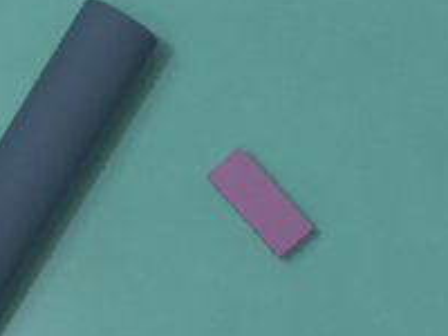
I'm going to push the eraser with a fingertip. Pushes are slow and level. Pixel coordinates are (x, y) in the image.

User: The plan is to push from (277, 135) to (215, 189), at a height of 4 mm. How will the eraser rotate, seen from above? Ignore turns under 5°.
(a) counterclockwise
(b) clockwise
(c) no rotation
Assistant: a
